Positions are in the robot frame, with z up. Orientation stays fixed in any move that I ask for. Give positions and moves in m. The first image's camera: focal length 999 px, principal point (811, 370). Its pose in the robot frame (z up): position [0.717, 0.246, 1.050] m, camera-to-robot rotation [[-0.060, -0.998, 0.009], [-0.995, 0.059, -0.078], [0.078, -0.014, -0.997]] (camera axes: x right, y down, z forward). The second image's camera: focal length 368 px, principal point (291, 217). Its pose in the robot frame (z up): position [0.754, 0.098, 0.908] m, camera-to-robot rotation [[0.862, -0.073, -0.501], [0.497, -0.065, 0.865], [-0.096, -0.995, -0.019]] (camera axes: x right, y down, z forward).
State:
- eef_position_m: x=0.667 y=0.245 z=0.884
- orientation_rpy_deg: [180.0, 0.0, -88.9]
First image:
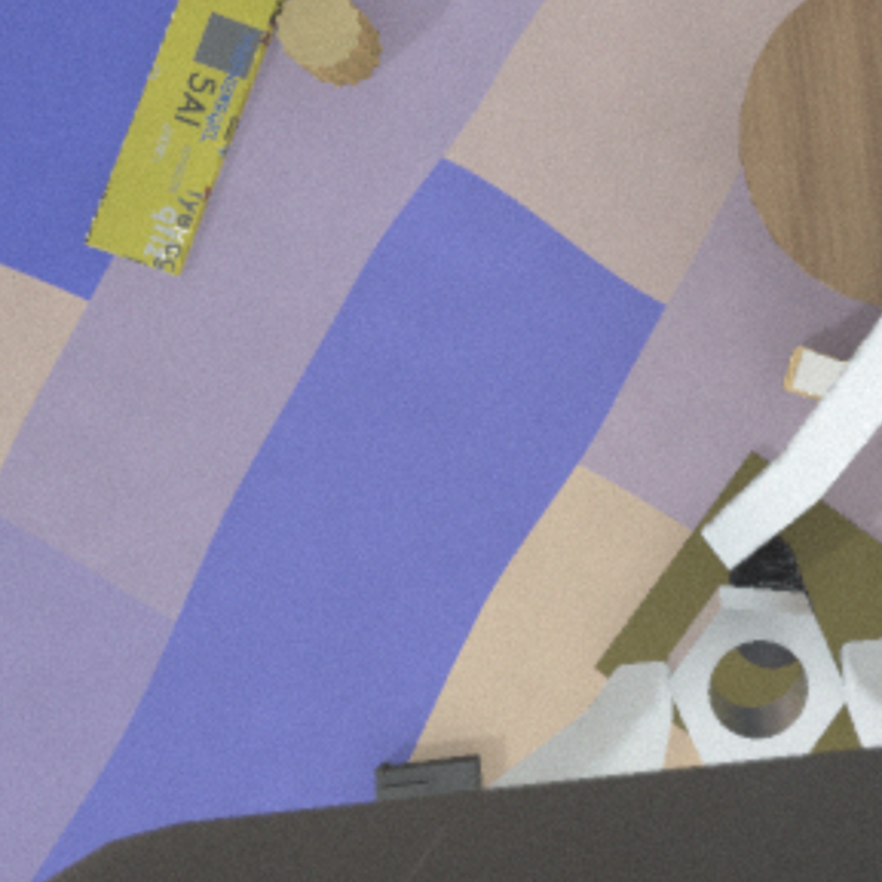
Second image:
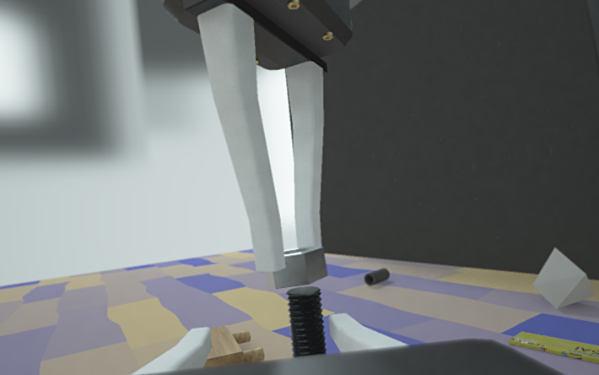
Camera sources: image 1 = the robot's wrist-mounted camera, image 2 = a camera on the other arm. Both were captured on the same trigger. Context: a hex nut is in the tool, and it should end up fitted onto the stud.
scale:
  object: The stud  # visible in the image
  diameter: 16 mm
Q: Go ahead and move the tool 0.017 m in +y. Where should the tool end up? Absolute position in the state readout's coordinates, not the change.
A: x=0.667 y=0.262 z=0.884

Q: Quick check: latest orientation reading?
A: [180.0, 0.0, -88.9]
